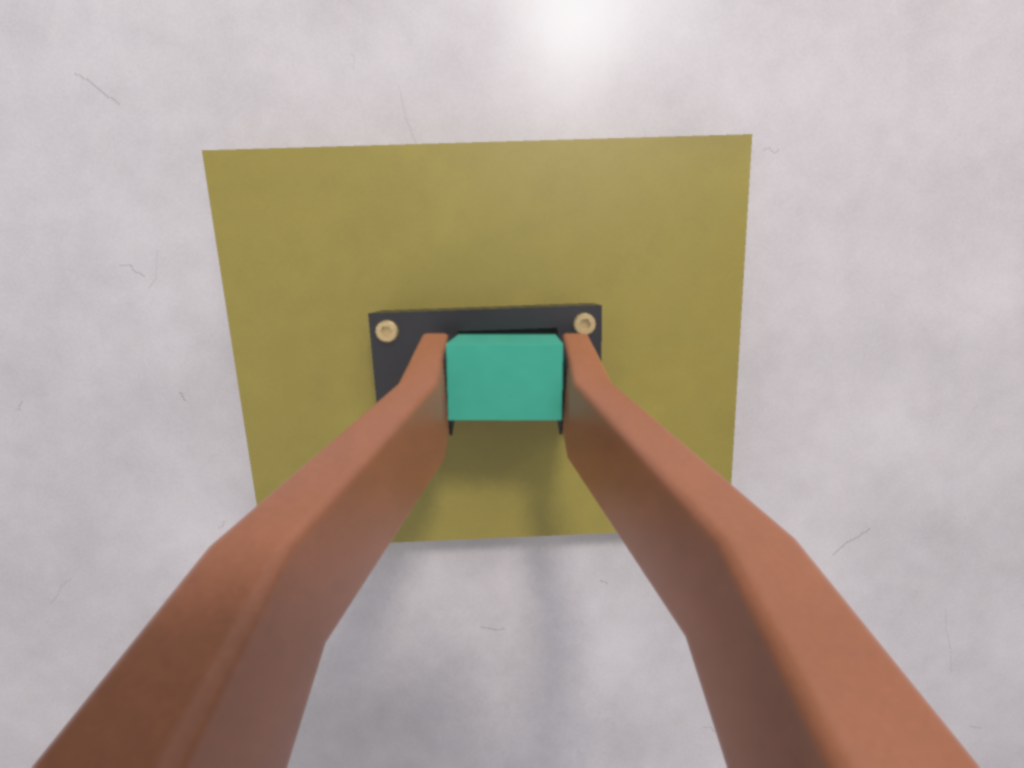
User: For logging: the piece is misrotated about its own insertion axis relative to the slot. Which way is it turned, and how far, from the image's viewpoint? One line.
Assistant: clockwise 2 degrees
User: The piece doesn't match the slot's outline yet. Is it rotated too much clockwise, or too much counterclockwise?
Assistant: It's rotated too much clockwise.
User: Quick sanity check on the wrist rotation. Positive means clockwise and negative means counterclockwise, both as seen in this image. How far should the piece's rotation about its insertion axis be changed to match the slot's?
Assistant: -2°
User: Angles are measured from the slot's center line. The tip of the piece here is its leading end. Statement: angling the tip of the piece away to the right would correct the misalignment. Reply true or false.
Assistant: false
